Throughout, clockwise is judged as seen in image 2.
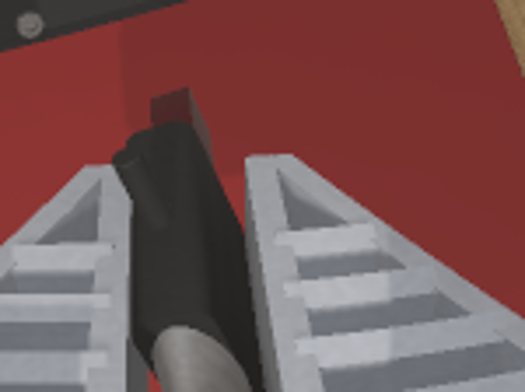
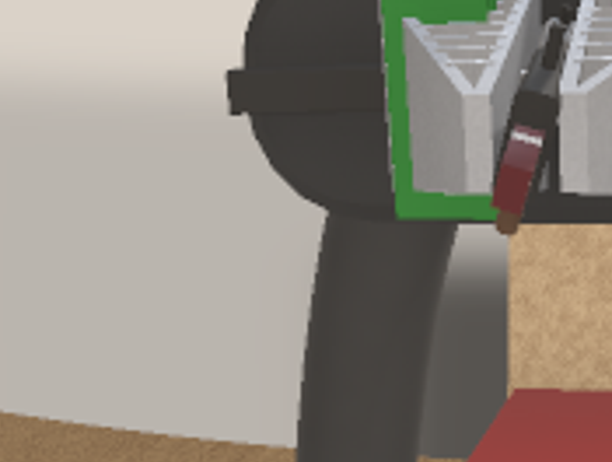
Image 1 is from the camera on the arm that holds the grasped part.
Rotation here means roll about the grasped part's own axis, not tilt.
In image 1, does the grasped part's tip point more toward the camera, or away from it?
away
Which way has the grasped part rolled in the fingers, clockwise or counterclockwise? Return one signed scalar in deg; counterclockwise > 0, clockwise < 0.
-18
